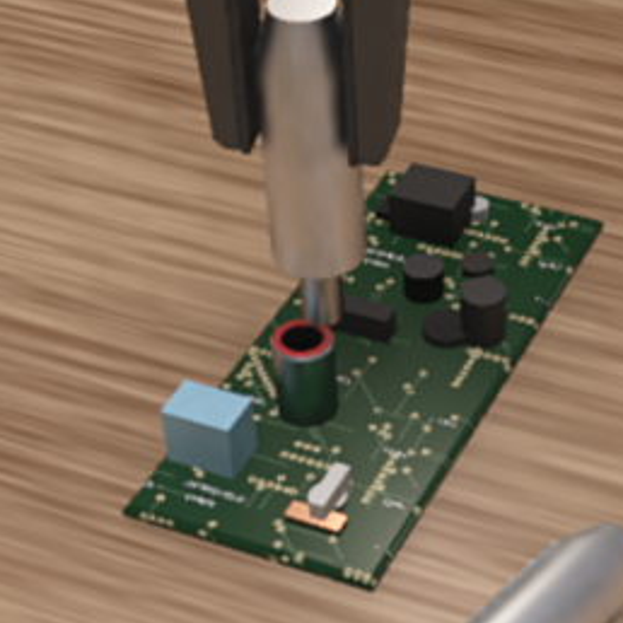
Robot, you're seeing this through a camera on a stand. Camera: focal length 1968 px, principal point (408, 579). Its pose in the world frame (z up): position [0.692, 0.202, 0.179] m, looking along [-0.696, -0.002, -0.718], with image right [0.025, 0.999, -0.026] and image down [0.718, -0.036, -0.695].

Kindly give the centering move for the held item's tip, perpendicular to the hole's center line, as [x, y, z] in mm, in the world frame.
[1.1, -3.0, 0.0]

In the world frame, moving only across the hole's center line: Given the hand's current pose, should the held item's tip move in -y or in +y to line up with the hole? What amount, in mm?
-y, 3.0 mm

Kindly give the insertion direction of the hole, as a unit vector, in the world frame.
[0.00, 0.00, -1.00]

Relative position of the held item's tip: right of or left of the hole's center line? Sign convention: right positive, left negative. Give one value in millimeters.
3.1

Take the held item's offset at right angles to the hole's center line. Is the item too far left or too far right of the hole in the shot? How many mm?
Right, 3.1 mm

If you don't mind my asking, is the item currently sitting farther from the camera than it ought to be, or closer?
farther

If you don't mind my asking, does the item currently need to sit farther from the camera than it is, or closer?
closer
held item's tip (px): (324, 317)
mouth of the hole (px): (302, 338)
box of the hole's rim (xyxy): [280, 324, 324, 352]
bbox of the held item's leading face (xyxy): [309, 308, 338, 326]
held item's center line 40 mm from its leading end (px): (304, 47)
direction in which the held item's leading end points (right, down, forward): [0.03, 0.70, 0.72]
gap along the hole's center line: 2.5 mm
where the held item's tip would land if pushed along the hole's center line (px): (325, 332)
